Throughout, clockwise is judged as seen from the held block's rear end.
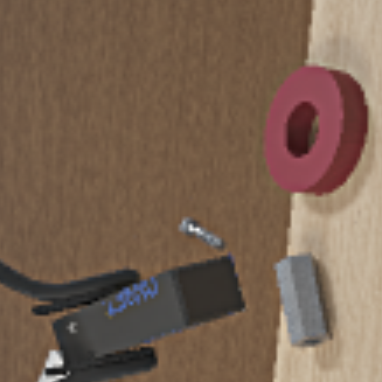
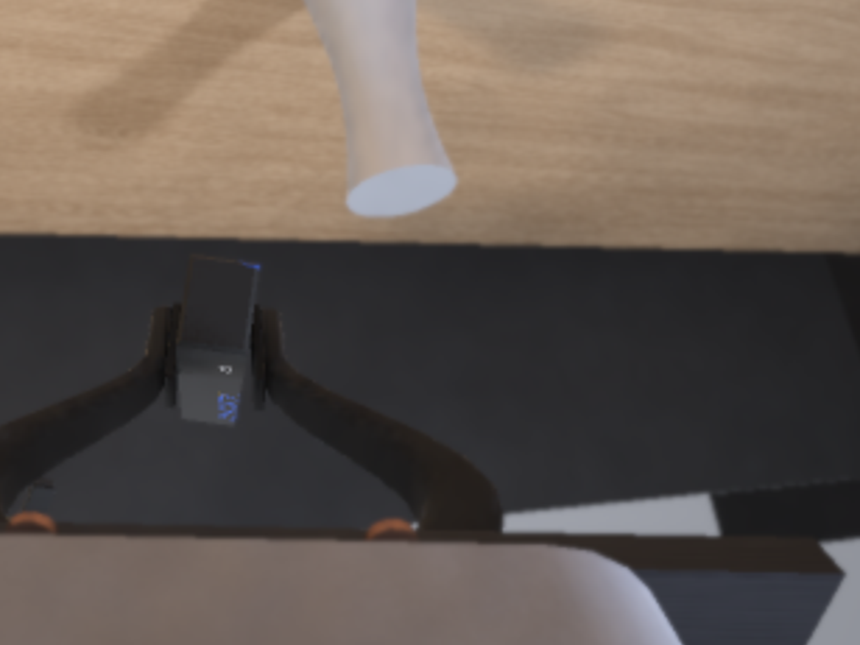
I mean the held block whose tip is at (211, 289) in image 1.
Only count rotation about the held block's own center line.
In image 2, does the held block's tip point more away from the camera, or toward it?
Away
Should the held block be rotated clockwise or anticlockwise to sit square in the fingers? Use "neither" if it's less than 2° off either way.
Anticlockwise
